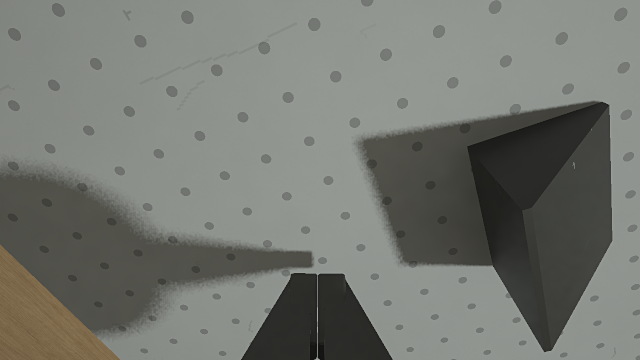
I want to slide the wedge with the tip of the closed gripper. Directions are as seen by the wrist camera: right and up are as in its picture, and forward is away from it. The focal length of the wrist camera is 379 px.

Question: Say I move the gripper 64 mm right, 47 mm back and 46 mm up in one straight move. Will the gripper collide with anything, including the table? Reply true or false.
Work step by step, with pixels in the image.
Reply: Path of the gripper's tip: (317, 280) to (632, 114)
Height above the table: 10 mm to 30 mm
After 49 mm, a finger hits the wedge at (525, 232).
Answer: true

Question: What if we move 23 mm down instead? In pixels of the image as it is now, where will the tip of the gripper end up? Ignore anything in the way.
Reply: (317, 352)

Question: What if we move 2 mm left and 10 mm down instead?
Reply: (310, 313)

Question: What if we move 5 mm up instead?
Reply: (317, 266)

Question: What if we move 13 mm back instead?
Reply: (317, 293)
